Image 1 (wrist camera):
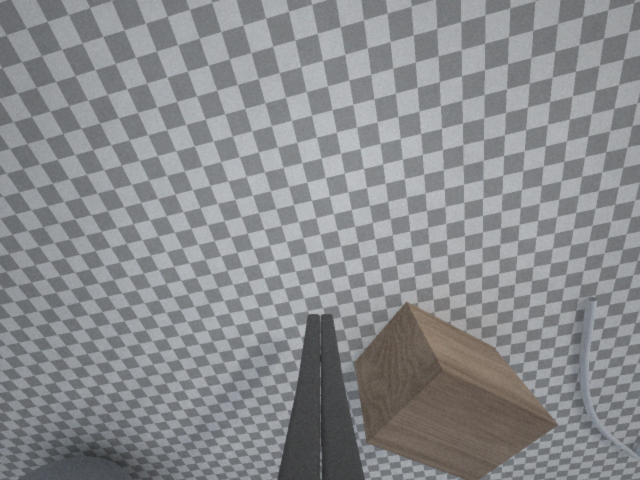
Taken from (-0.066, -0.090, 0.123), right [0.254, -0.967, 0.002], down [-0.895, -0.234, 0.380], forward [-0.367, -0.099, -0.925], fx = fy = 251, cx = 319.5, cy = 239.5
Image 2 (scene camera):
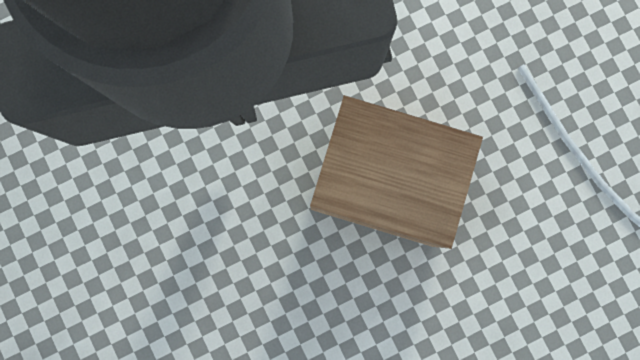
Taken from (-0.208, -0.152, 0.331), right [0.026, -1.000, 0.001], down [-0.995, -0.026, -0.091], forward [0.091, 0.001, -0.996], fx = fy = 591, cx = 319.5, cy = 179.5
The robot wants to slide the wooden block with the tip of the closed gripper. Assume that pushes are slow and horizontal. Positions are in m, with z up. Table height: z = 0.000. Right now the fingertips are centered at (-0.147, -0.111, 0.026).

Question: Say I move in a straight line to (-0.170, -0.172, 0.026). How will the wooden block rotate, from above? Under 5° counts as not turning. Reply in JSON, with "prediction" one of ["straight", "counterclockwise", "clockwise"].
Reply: {"prediction": "straight"}
